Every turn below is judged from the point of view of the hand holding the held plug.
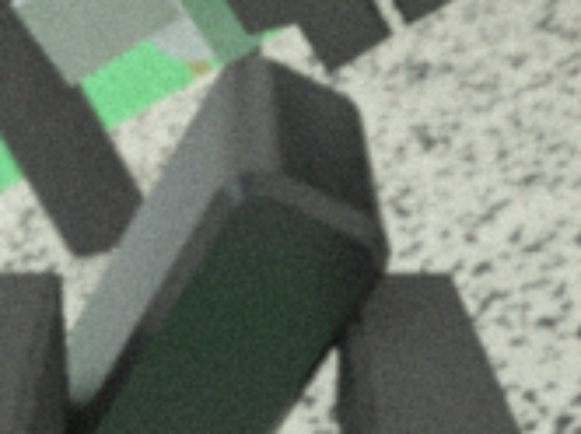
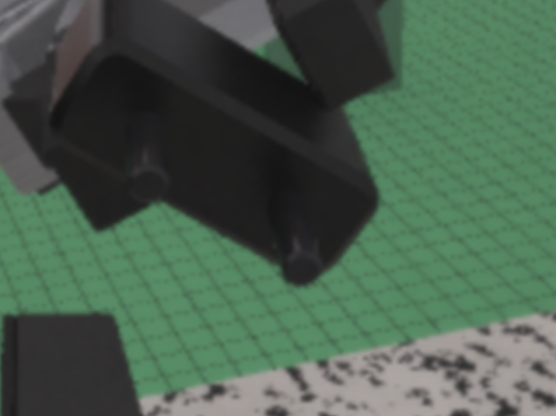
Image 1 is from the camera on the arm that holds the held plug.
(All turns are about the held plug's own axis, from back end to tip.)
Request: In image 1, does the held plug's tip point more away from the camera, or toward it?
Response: Away
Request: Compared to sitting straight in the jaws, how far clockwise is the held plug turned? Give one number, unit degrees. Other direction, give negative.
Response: 28.2
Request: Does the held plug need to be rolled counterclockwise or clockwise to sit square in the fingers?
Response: Counterclockwise
